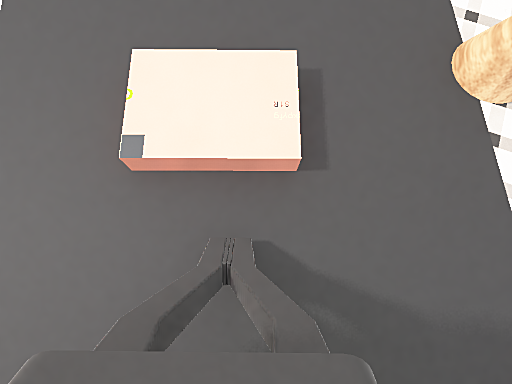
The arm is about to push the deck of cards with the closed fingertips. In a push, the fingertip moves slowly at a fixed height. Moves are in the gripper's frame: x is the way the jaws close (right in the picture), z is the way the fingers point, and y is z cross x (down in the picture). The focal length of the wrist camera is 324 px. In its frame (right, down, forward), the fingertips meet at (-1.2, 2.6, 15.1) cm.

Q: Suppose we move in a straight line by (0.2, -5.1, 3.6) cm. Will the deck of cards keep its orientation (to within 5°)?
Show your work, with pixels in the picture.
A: The push goes from (230, 247) to (239, 126).
In the picture, it goes mostly up.
The center of mass is at (214, 110).
The push's line passes right of the center of mass.
Pushing up, right of the center of mass, turns it counterclockwise.
Answer: No.

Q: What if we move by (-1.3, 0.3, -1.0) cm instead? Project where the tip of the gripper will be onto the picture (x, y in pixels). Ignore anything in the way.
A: (200, 265)
